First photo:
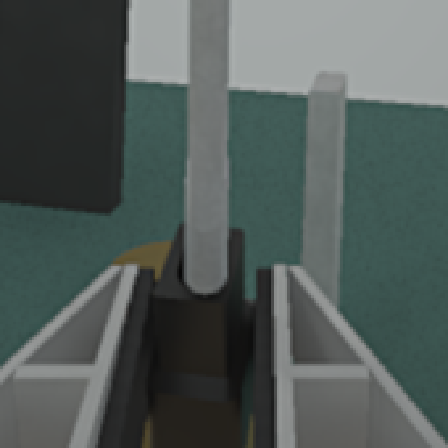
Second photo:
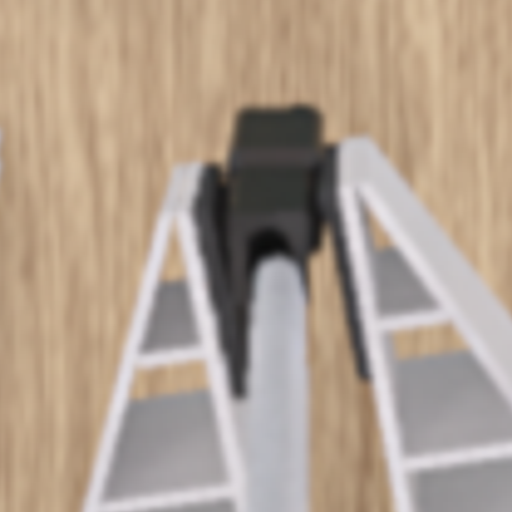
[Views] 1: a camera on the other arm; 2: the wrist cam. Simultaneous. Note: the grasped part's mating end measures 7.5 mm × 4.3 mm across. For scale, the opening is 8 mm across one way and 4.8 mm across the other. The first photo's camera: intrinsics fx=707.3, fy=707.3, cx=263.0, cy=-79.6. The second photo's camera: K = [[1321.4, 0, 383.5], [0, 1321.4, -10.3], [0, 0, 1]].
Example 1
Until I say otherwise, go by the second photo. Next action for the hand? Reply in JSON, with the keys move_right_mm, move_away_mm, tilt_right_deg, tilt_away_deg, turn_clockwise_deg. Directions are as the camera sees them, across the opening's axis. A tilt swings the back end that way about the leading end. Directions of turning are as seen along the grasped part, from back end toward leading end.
{"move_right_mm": -1.6, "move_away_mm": -2.4, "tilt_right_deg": -2, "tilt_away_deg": 1, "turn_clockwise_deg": 10}
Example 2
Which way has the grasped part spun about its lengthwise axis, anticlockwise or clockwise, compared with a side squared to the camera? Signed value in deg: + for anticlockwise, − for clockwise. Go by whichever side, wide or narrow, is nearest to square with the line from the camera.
13
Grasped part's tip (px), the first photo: (206, 267)
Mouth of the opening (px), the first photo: (201, 260)
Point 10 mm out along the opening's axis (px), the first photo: (198, 185)
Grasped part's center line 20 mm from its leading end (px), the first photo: (209, 105)
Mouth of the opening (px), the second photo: (269, 259)
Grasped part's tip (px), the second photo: (281, 288)
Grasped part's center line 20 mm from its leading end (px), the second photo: (278, 410)
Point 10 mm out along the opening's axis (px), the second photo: (263, 315)
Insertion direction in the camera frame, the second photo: [-0.02, -0.36, 0.93]
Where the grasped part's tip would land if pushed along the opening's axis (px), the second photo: (282, 280)
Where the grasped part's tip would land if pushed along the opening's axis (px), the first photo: (207, 278)
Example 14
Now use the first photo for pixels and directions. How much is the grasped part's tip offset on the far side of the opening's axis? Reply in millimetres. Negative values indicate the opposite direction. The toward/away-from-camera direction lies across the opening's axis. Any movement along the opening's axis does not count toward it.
-2.8
